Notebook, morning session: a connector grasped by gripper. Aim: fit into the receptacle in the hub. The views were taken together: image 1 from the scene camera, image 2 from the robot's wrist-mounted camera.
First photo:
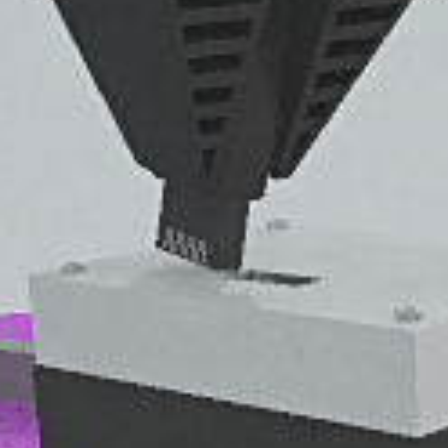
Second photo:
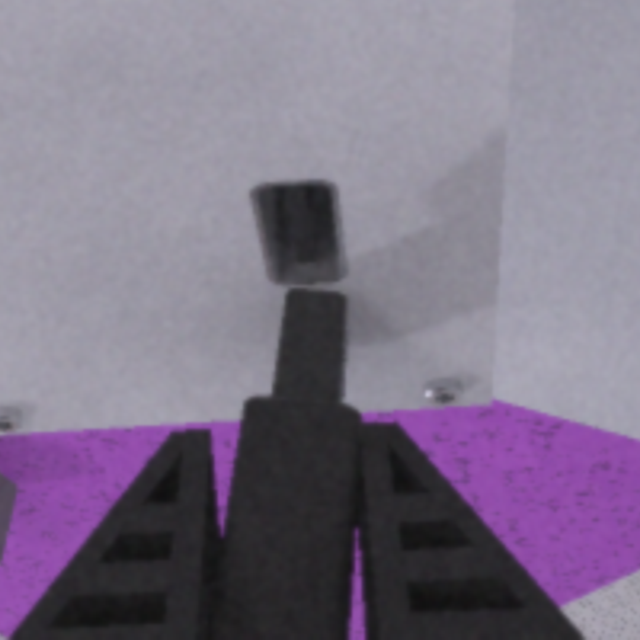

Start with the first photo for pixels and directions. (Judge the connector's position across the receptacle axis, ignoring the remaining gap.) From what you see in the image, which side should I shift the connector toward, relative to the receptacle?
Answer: The right
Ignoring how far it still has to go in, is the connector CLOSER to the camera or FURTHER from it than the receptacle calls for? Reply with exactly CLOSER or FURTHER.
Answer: FURTHER
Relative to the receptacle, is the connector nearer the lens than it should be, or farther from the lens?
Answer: Farther
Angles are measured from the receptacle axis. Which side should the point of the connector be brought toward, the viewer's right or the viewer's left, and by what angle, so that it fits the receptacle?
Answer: The viewer's right, 11°
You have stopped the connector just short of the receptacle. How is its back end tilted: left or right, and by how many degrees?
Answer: Right, 11°
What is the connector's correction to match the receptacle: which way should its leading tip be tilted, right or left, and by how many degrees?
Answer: Right, 11 degrees
